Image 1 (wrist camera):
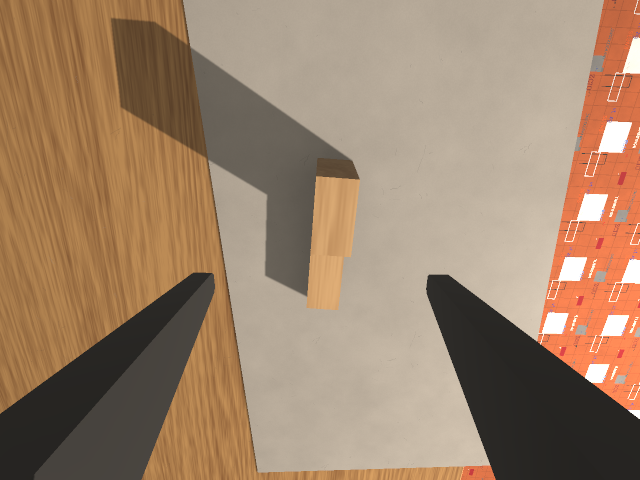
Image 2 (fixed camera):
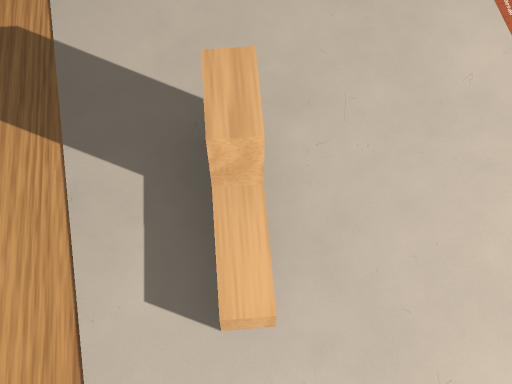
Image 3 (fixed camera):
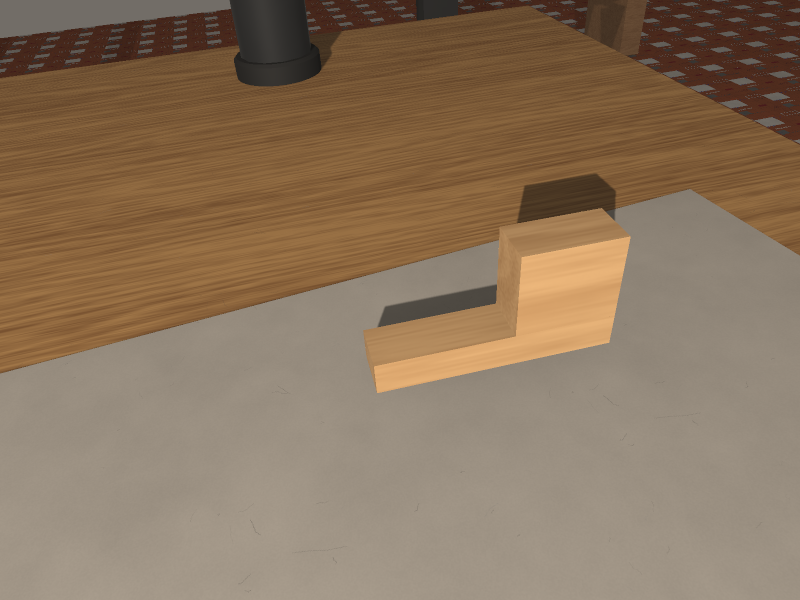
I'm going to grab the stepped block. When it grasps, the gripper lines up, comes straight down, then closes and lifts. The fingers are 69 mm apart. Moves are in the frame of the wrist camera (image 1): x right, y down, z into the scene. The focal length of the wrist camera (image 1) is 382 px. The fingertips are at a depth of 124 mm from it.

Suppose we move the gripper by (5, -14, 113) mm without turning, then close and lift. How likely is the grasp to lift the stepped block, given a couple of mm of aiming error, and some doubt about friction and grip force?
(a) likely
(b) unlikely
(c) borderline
c
